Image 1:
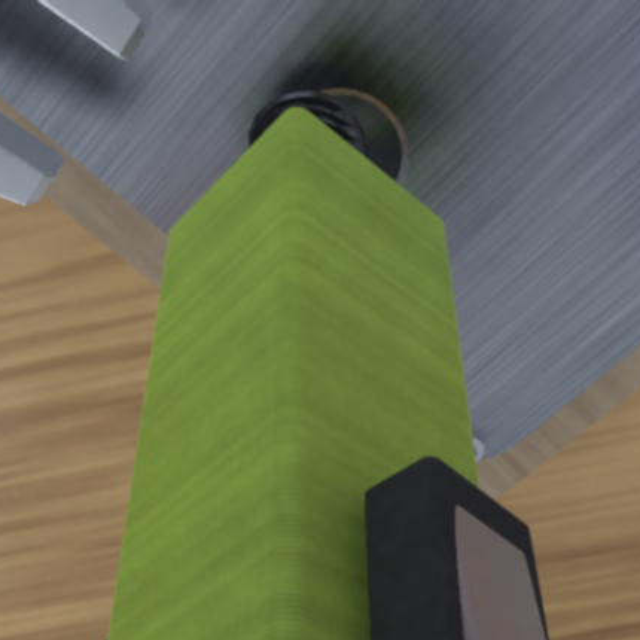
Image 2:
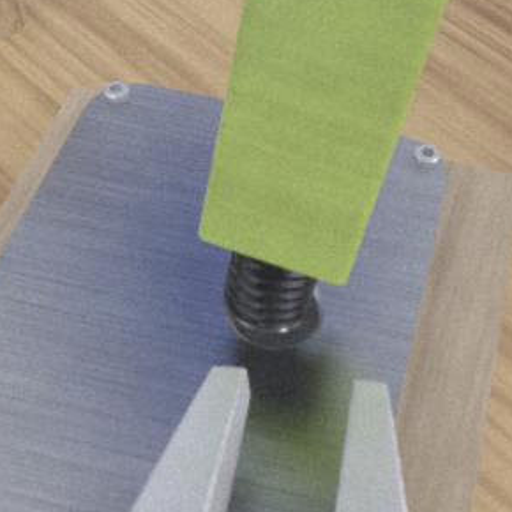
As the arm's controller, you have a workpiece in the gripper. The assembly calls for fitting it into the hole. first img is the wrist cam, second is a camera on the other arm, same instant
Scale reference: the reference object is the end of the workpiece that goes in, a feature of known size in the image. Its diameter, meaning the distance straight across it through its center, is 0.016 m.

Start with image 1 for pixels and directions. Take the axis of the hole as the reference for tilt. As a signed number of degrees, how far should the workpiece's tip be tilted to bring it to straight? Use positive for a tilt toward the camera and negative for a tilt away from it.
-14°

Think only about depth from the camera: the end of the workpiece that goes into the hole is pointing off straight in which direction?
Toward the camera

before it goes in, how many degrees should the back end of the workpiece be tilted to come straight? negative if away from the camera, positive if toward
+14°

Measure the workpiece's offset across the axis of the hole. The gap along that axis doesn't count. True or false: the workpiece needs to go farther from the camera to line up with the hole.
True

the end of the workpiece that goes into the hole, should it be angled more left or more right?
right

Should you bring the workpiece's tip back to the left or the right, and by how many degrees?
The right, 8°

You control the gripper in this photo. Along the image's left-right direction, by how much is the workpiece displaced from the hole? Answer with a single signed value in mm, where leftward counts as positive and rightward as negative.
+5.1 mm

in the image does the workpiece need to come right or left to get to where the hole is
right
